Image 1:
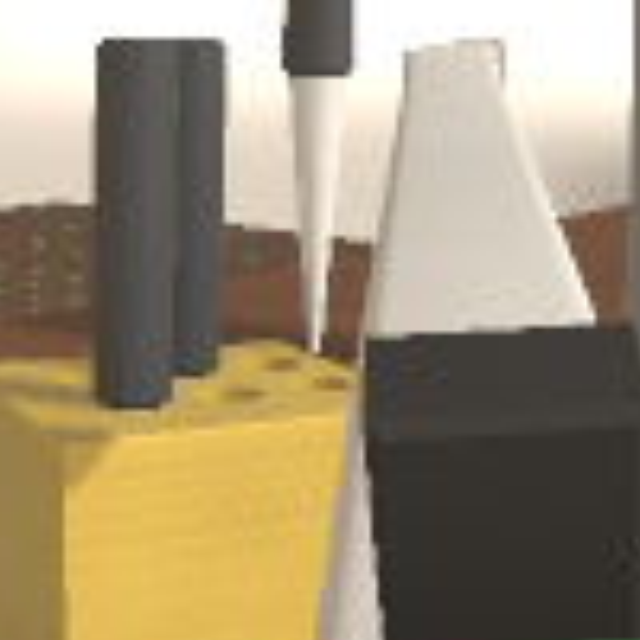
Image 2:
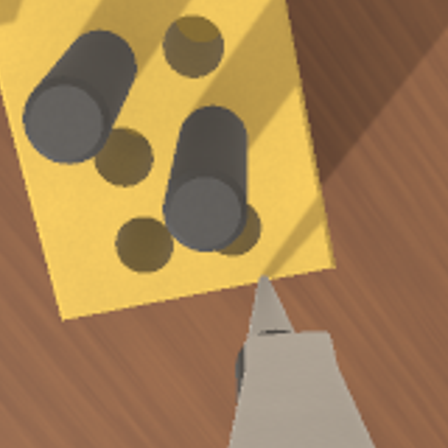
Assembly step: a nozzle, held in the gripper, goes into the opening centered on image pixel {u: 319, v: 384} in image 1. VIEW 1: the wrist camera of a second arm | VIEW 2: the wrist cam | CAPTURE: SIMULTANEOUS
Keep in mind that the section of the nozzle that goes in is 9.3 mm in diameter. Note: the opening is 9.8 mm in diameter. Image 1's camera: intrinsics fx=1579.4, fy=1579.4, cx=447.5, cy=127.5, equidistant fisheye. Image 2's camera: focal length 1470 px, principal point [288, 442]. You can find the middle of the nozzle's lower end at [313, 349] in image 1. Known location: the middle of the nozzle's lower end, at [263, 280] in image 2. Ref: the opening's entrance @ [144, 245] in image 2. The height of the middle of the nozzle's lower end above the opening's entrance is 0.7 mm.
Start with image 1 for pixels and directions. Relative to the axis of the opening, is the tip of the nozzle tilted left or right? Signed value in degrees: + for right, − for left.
1
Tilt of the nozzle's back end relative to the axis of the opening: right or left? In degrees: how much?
left, 1 degree
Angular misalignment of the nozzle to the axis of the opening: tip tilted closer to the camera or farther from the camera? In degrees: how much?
closer, 1 degree
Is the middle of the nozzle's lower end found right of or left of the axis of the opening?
left
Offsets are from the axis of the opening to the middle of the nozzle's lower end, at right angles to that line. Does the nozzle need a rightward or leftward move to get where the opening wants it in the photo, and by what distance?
Rightward, 0.9 mm
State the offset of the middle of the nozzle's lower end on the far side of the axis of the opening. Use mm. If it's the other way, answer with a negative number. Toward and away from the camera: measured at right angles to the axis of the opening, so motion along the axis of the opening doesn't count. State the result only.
21.0
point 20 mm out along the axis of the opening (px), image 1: [322, 250]
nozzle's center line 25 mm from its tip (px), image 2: [269, 325]
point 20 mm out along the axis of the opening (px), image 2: [136, 278]
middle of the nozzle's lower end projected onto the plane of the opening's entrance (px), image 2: [263, 279]
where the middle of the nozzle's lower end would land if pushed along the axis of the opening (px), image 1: [313, 354]
